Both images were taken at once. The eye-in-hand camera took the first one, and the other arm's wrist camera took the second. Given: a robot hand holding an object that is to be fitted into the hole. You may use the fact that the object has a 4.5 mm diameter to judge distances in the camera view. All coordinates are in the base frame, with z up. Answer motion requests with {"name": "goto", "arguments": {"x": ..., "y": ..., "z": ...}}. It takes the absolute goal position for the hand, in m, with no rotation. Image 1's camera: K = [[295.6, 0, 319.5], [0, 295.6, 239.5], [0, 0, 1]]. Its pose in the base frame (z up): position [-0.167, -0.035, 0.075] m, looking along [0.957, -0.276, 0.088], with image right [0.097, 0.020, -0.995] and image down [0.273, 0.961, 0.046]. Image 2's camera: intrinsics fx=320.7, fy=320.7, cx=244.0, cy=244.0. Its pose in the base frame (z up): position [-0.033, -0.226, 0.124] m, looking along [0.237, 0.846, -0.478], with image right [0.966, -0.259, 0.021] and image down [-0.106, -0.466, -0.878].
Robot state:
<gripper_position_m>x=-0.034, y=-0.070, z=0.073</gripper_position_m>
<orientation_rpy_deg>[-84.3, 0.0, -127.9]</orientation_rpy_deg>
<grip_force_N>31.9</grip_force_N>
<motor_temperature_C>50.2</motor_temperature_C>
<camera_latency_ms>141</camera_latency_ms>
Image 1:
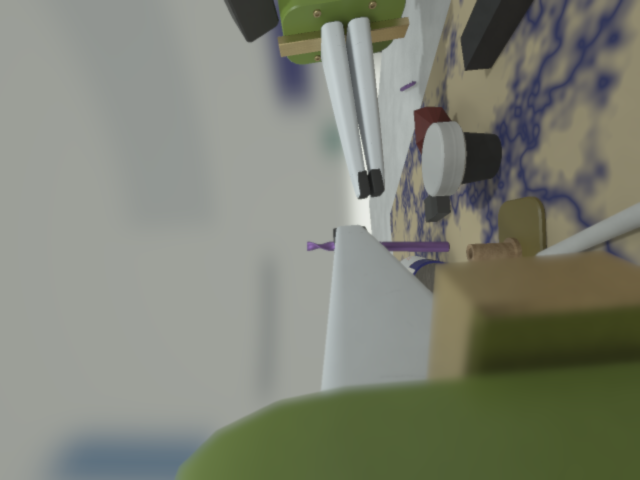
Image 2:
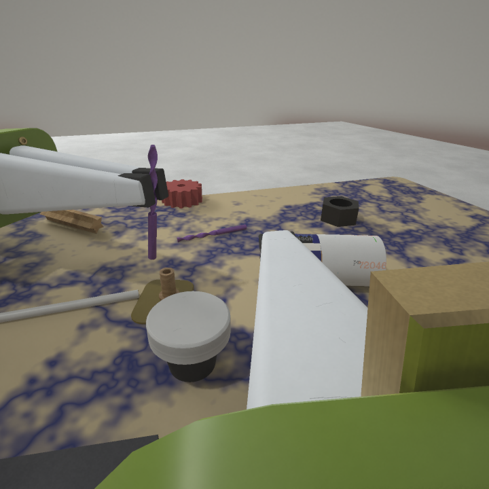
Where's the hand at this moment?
x=-0.034, y=-0.070, z=0.073
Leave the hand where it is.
{"name": "goto", "arguments": {"x": -0.034, "y": -0.070, "z": 0.073}}
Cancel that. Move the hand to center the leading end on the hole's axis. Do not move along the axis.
{"name": "goto", "arguments": {"x": -0.027, "y": -0.068, "z": 0.073}}
